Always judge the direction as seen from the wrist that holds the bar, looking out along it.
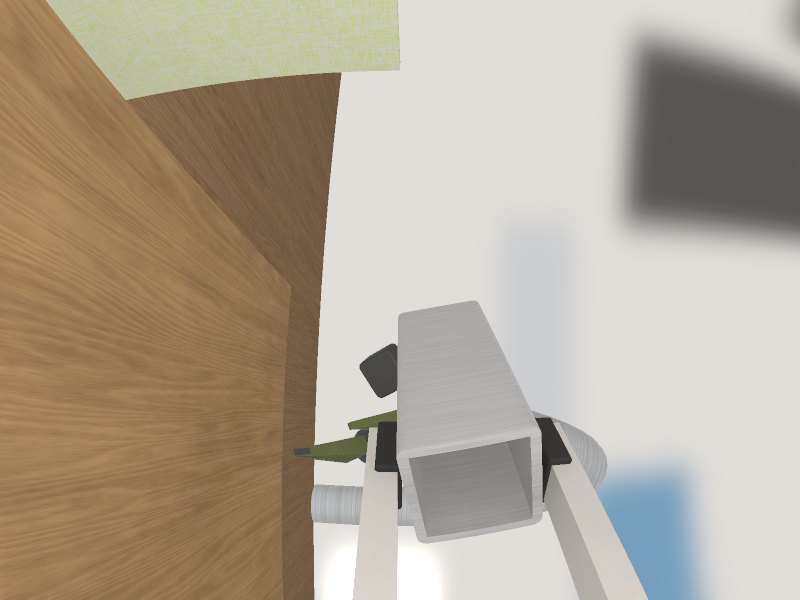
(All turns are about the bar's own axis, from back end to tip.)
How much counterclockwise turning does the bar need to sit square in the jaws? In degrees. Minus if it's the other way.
-11
